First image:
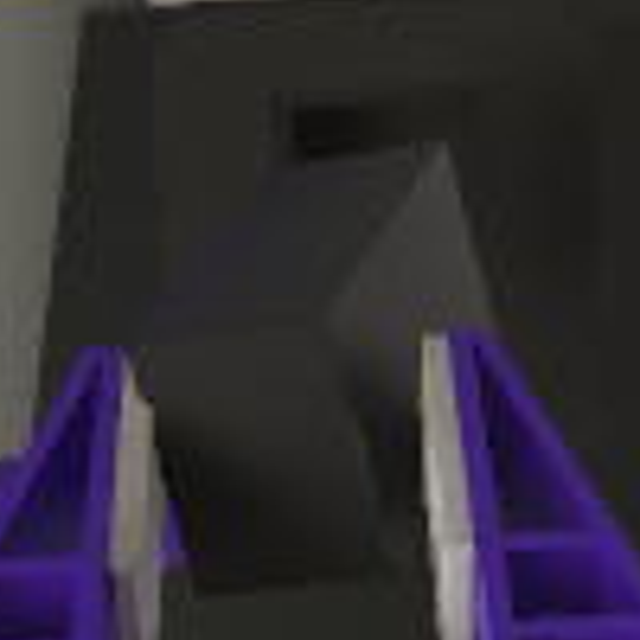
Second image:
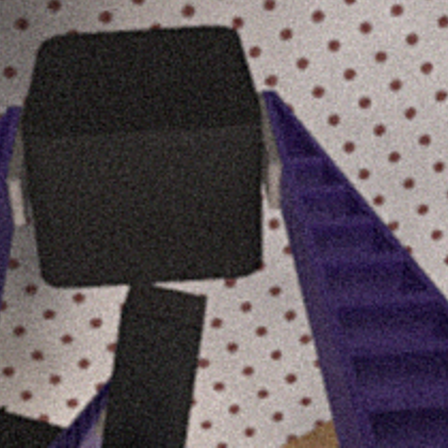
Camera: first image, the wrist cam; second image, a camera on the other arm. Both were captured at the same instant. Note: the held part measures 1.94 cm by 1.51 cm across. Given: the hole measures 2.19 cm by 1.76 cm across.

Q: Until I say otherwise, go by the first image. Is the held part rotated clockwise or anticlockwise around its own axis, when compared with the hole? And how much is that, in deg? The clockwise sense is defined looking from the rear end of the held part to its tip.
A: 10 degrees anticlockwise
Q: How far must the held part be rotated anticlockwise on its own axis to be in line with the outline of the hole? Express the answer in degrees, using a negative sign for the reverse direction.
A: -10
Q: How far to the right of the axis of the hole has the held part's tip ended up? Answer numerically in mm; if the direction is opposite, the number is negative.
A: -1
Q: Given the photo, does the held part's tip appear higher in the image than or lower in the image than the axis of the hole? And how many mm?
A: 0 mm
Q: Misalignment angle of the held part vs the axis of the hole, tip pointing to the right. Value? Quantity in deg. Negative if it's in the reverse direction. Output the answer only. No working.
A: 16
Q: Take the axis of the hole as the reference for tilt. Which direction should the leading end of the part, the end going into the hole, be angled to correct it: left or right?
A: left
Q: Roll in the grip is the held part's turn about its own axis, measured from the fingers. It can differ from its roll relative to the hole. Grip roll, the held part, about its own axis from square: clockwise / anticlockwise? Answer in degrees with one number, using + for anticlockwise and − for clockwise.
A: 12
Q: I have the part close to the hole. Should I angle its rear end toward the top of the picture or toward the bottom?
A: Top
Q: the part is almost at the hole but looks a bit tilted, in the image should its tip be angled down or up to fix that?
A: its tip should be angled down.
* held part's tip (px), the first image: (389, 261)
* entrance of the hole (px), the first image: (385, 219)
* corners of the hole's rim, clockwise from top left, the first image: (287, 109), (471, 100), (482, 329), (299, 338)
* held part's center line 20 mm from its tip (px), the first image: (326, 358)
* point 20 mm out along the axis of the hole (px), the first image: (392, 251)
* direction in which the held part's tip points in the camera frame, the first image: [0.27, -0.22, 0.94]
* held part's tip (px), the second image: (165, 302)
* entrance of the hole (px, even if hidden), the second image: (159, 211)
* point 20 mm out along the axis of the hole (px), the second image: (164, 281)
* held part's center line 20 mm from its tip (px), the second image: (153, 383)
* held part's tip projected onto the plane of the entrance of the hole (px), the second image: (159, 213)
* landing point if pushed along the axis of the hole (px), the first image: (379, 219)
